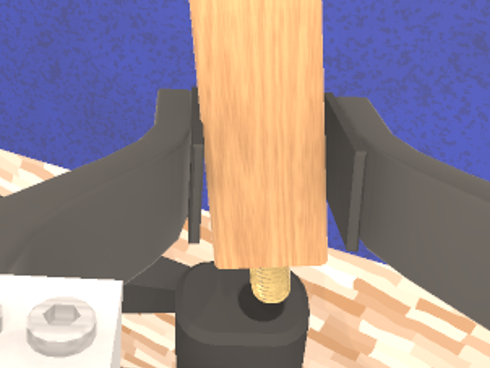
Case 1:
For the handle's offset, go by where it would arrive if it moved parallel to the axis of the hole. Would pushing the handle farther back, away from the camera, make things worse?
Yes
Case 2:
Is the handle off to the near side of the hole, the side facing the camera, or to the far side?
far
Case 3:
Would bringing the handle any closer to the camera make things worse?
No
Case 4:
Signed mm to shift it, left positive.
1.7 mm
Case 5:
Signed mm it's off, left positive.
-1.7 mm
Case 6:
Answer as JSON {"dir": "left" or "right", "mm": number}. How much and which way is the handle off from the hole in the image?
{"dir": "right", "mm": 1.7}
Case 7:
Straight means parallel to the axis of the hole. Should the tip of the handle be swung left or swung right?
It should be swung left.
